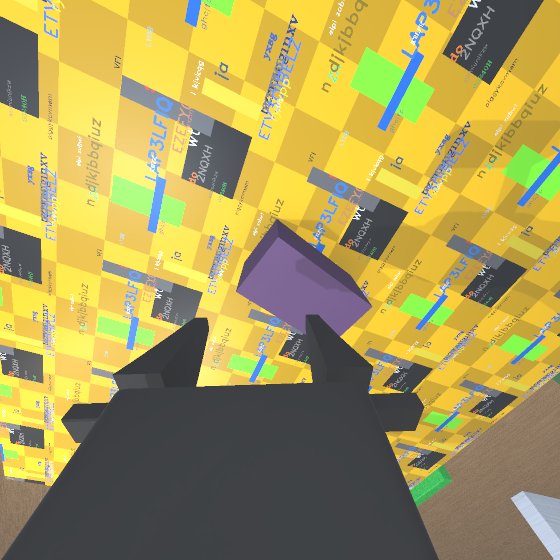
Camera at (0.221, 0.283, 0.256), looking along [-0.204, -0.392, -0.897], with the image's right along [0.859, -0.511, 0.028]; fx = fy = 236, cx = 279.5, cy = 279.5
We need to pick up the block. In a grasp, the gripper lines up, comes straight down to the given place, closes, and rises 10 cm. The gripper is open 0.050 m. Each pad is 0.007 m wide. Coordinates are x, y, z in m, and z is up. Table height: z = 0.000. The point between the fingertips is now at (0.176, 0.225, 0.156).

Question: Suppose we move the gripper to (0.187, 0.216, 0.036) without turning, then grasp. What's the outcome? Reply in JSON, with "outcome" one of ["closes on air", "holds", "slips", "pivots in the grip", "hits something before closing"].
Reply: {"outcome": "hits something before closing"}

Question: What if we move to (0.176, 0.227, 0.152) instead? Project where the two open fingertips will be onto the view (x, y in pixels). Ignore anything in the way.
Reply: (206, 315) and (302, 313)

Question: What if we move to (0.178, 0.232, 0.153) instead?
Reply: (204, 308) and (302, 305)

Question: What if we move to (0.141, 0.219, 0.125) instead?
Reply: (183, 324) and (258, 321)

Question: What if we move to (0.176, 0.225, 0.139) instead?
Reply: (215, 305) and (301, 303)
